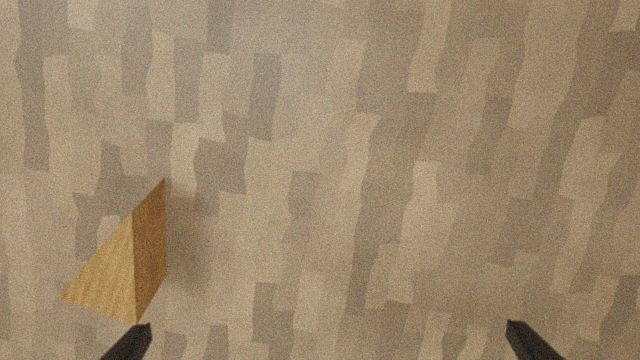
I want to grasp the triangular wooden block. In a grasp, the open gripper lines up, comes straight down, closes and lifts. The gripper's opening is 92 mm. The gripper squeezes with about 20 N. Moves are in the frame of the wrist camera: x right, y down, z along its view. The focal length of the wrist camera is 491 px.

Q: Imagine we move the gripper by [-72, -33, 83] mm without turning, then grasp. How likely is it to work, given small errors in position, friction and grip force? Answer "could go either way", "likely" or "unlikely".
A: likely

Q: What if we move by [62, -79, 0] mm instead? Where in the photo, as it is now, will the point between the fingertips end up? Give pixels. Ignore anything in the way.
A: [566, 26]

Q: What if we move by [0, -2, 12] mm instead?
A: [327, 307]

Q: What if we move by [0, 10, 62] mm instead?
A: [325, 305]

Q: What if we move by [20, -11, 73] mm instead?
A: [372, 247]
